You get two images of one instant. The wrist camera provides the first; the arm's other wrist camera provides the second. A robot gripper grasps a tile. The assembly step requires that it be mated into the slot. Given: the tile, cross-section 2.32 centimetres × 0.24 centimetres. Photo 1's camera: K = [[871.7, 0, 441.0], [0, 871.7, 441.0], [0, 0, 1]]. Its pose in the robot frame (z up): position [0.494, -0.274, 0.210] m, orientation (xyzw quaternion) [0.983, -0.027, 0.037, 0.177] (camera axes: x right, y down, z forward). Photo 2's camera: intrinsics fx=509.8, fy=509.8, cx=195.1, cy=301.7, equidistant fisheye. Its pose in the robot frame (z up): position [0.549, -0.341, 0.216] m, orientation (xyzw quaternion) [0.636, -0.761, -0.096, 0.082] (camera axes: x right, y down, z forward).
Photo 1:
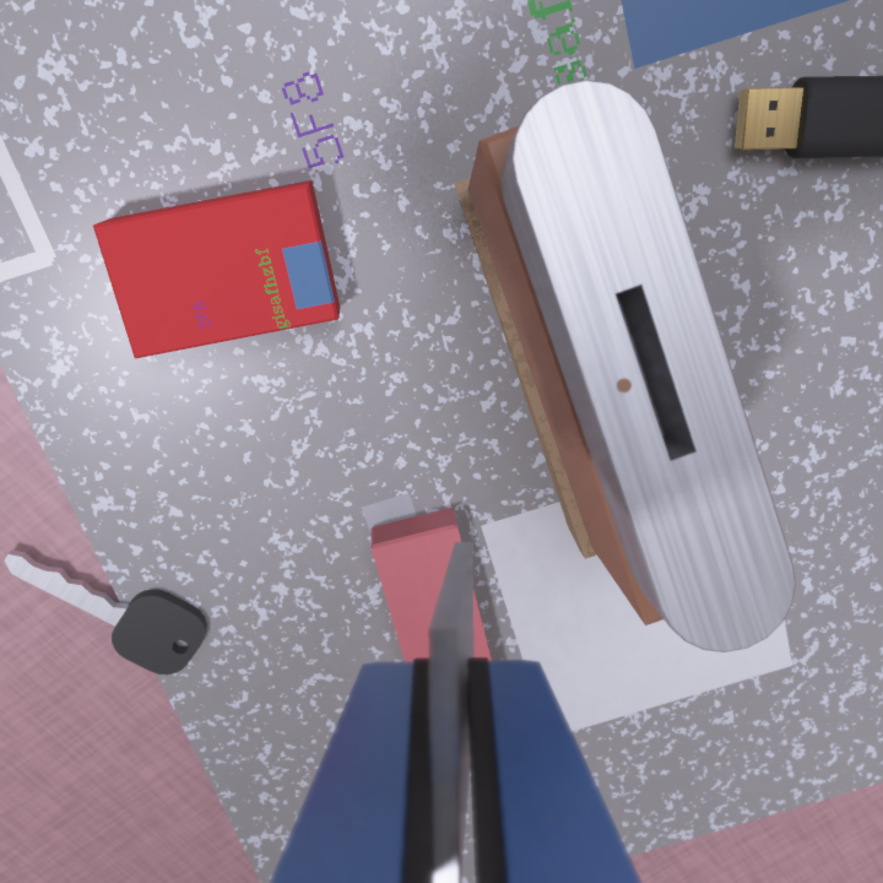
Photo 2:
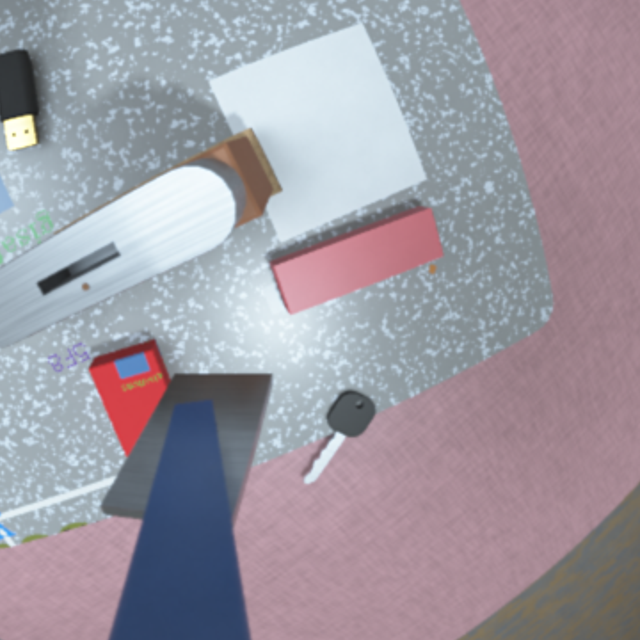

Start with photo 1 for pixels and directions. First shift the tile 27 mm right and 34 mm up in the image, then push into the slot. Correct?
Not yet. Tilt the tile's tail end 4° right and 4° down in the image, pivoting on its tip. Roll it 19° counterclockwise, as seen from its tail end. Then make that move, and slide it straight in.
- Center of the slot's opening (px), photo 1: (656, 373)
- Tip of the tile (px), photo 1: (464, 626)
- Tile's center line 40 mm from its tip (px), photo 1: (446, 745)
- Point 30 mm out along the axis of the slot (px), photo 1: (727, 390)
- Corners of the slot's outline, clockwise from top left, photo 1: (614, 293), (641, 283), (696, 451), (670, 461)
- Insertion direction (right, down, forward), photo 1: [0.00, -0.14, 0.99]
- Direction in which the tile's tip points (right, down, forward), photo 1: [0.07, -0.06, 1.00]
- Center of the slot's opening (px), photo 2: (76, 269)
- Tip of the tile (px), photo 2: (223, 377)
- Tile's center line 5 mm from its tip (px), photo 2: (218, 389)
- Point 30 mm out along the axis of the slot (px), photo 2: (13, 315)
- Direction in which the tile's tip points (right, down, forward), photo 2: [0.26, -0.42, 0.87]
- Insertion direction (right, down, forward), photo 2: [0.20, -0.35, 0.92]
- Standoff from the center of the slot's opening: 7 mm
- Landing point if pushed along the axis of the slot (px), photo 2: (227, 364)
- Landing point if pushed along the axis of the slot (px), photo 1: (463, 610)
